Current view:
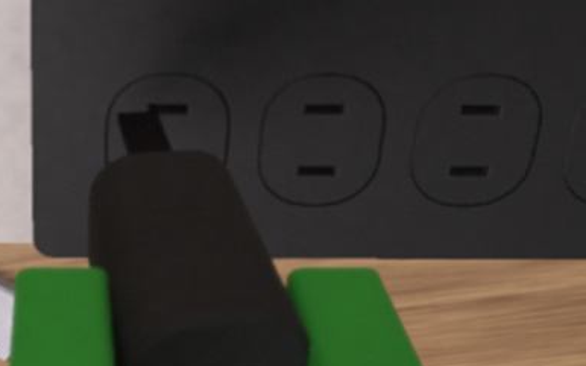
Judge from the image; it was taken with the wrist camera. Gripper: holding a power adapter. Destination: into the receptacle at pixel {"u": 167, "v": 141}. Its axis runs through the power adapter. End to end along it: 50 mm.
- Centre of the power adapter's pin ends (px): (135, 149)
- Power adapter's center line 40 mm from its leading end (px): (195, 334)

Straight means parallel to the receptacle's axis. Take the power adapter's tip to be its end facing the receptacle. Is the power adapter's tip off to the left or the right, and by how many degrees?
The left, 6°

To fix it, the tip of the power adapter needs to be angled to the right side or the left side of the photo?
It needs to be angled to the right side.

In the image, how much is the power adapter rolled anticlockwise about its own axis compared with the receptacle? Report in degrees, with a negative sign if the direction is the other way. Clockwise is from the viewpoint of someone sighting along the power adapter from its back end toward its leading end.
0

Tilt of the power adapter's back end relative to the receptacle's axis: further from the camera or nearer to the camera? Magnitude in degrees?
Further, 1°
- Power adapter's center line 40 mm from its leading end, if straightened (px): (160, 334)
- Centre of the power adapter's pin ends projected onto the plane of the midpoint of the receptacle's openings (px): (129, 105)
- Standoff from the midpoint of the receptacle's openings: 14 mm

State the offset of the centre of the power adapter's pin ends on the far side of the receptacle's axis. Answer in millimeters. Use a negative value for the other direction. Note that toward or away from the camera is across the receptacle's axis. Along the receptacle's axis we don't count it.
-8

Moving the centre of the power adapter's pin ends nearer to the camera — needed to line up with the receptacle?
No
